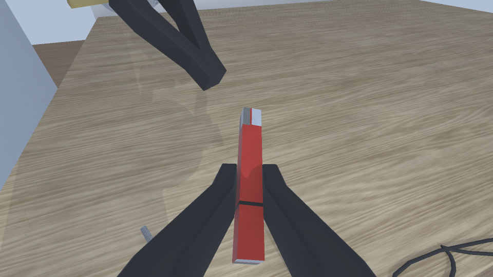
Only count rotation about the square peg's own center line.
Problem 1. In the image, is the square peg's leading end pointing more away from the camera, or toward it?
away
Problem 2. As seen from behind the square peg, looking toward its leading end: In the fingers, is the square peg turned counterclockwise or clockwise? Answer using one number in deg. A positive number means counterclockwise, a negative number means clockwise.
-13
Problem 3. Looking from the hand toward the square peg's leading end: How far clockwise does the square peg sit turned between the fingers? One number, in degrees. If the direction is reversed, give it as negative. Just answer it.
+13
